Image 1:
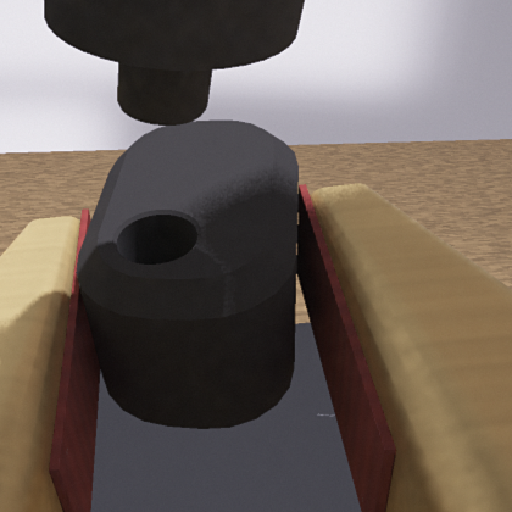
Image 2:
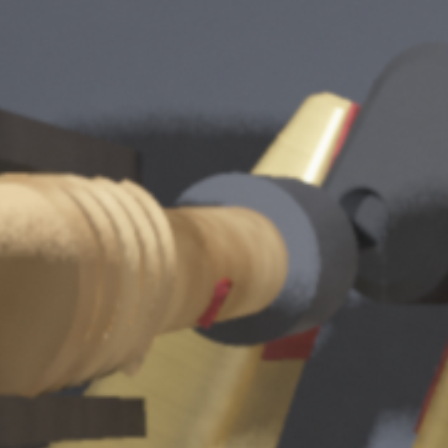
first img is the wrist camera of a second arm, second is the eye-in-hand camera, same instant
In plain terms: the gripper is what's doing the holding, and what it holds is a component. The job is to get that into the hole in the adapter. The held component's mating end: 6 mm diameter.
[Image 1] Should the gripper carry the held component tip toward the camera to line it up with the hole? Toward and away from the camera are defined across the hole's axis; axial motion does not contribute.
no
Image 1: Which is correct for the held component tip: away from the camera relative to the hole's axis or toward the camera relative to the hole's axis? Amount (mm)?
toward, 4 mm
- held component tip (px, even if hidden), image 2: (301, 252)
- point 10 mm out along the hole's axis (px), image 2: (315, 212)
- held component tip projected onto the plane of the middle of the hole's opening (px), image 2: (362, 257)
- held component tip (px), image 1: (161, 104)
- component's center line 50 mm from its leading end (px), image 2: (47, 286)
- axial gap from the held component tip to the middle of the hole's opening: 14 mm
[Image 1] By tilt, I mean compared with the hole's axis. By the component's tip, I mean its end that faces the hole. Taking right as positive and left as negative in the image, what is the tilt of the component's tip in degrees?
-11°
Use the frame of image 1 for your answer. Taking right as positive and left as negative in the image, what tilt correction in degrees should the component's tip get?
11°
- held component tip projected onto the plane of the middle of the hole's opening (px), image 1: (181, 262)
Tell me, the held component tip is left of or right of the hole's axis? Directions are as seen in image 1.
right
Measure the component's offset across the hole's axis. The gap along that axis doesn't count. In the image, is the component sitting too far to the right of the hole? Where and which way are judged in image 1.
Yes
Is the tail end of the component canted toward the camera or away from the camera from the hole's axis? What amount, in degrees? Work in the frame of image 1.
toward, 1 deg
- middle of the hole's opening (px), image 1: (156, 235)
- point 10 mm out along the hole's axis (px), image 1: (140, 129)
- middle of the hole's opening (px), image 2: (359, 218)
